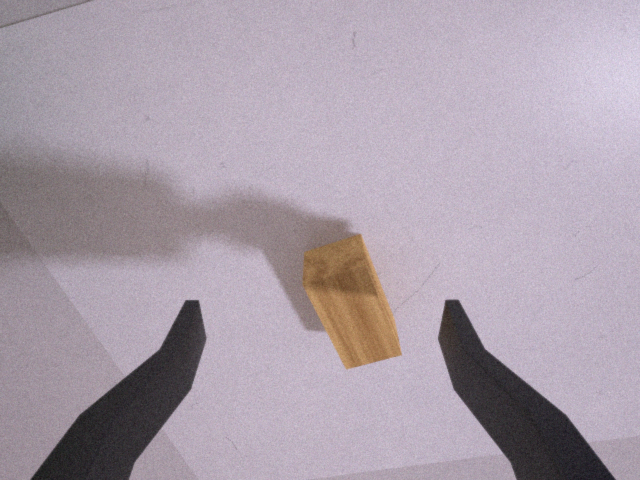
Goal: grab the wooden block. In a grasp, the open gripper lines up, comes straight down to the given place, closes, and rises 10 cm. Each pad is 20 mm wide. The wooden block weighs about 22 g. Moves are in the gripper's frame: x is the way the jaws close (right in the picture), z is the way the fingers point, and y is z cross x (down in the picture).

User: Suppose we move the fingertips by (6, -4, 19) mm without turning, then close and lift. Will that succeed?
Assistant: No

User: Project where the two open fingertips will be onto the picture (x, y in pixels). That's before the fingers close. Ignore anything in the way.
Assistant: (228, 279) and (447, 279)

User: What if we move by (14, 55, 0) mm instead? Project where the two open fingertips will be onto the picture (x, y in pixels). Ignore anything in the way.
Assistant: (252, 415) and (454, 415)

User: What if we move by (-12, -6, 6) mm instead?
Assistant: (171, 298) and (407, 297)

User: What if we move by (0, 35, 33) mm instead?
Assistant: (229, 328) and (414, 328)
